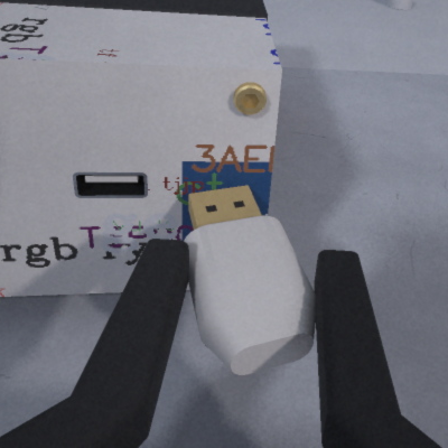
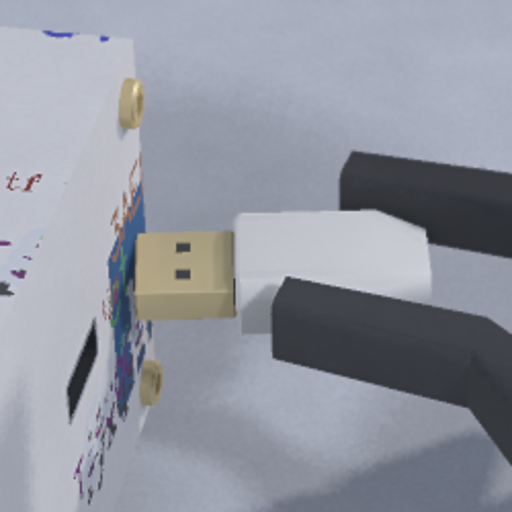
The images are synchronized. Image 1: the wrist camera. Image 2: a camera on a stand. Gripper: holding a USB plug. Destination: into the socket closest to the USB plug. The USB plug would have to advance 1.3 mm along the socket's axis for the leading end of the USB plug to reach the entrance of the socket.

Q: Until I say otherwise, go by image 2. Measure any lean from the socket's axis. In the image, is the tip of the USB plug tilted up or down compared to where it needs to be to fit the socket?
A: down
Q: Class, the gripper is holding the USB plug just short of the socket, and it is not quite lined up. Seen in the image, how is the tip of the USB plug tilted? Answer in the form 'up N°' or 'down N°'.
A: down 8°
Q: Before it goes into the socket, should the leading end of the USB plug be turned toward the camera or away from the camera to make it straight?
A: away
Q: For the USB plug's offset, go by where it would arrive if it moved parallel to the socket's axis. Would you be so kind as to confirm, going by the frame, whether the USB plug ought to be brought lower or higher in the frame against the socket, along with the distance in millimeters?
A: Lower, 12 mm
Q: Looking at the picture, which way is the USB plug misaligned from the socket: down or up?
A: Up
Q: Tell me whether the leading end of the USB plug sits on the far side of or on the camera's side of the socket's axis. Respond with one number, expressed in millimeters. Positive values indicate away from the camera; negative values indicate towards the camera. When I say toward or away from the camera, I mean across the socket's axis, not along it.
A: 17
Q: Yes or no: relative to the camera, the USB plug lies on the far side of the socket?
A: Yes
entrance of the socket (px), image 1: x=111, y=185
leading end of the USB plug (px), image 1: x=218, y=197
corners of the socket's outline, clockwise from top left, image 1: x=75, y=174, x=143, y=175, x=144, y=195, x=78, y=195
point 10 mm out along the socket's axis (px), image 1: x=100, y=219
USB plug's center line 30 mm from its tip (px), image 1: x=261, y=320
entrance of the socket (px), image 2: x=82, y=369
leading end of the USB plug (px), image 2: x=136, y=276
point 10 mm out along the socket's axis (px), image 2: x=169, y=378
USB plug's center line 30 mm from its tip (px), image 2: x=381, y=269
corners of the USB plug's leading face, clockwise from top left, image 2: x=136, y=232, x=139, y=260, x=136, y=322, x=134, y=293
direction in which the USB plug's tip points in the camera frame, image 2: [-0.99, 0.03, -0.12]
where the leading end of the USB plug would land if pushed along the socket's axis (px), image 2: x=126, y=275
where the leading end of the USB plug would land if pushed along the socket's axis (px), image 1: x=218, y=193
